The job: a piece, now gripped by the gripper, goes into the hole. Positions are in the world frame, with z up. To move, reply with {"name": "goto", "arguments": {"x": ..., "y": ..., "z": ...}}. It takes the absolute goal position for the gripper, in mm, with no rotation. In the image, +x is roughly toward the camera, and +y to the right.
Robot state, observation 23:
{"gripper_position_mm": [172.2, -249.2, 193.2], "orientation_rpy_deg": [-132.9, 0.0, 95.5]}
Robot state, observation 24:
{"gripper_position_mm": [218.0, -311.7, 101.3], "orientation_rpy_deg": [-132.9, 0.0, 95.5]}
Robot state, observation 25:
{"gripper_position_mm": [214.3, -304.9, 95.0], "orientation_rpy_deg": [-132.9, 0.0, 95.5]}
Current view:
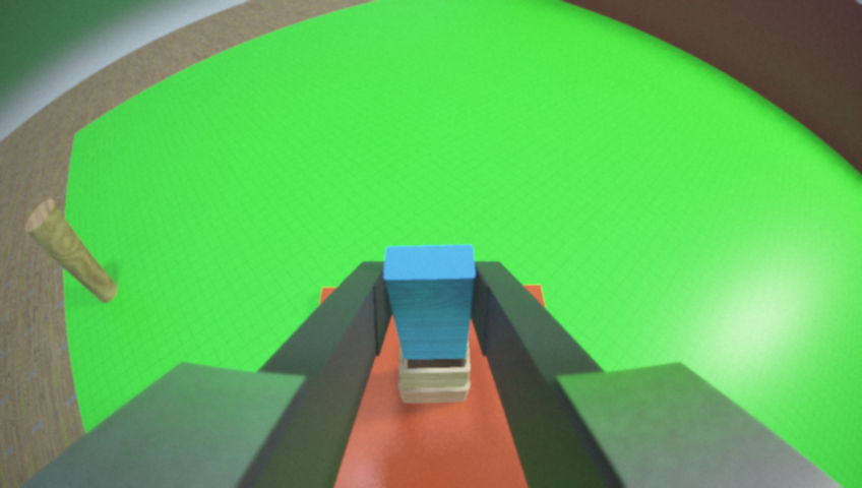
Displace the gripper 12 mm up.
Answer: {"name": "goto", "arguments": {"x": 214.3, "y": -304.9, "z": 107.0}}
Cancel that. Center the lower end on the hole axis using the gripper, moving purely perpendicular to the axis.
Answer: {"name": "goto", "arguments": {"x": 214.3, "y": -305.0, "z": 95.0}}
